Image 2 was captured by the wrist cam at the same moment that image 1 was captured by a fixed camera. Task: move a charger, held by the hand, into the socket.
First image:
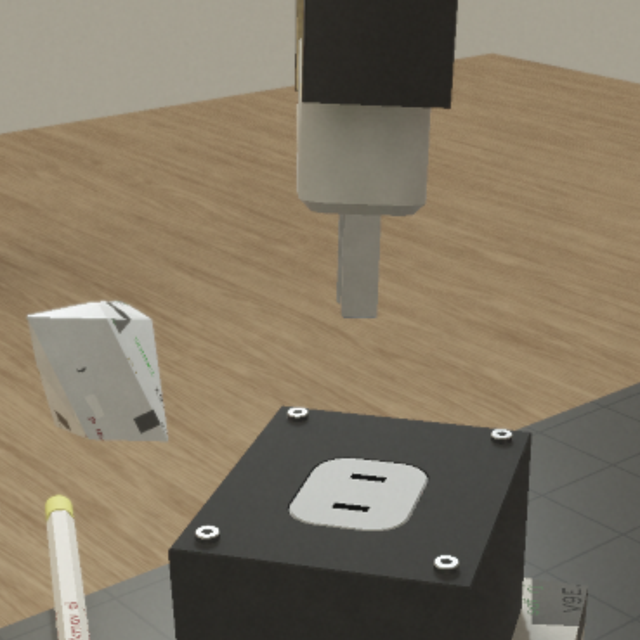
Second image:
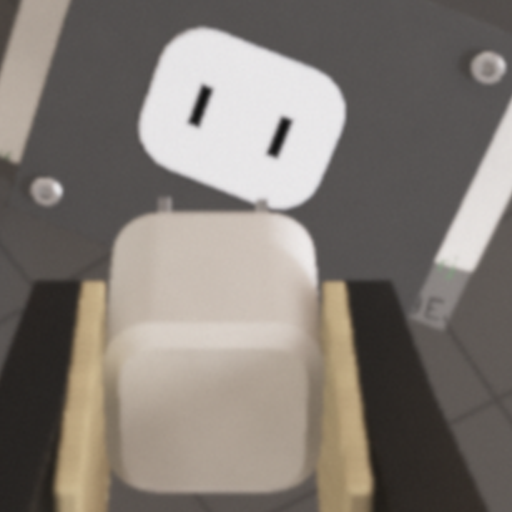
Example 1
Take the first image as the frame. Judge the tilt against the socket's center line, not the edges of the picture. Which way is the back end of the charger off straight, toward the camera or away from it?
Away from the camera, by 9°.

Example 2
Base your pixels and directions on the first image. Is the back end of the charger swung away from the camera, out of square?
Yes

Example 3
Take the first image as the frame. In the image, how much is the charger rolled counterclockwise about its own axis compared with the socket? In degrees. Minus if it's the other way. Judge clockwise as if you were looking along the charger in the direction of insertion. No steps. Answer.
19

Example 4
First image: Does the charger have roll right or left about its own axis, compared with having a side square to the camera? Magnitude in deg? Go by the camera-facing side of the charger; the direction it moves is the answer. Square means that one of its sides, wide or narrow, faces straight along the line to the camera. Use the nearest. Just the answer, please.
right, 5°

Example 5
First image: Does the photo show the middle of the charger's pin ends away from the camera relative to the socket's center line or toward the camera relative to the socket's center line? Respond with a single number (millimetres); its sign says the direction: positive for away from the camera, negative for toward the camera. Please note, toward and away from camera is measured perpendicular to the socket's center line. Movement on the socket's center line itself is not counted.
1

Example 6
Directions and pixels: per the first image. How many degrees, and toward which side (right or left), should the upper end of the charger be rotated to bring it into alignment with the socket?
3° to the left
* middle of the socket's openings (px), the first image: (359, 492)
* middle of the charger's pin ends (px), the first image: (356, 310)
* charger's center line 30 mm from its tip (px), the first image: (362, 137)
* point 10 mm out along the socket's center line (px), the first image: (359, 445)
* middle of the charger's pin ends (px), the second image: (213, 218)
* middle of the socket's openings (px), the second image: (240, 121)
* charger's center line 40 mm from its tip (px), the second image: (213, 384)
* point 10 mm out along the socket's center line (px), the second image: (230, 146)
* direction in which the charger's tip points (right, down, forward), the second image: [0.00, -0.55, 0.84]
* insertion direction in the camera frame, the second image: [0.15, -0.49, 0.86]
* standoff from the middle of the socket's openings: 36 mm
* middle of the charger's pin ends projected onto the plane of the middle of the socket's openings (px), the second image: (249, 120)
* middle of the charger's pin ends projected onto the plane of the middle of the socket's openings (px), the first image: (358, 488)

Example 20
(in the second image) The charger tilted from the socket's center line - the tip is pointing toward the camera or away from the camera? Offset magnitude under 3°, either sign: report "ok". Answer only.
ok
